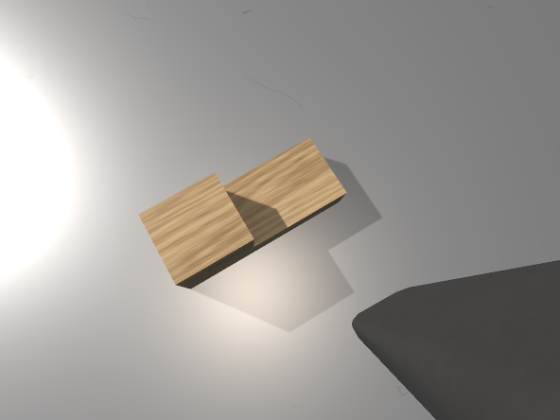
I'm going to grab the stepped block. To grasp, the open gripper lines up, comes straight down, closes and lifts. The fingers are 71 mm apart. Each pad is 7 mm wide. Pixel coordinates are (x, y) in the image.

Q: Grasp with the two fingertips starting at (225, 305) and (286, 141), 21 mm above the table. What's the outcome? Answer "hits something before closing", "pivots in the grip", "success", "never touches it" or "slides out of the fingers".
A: slides out of the fingers
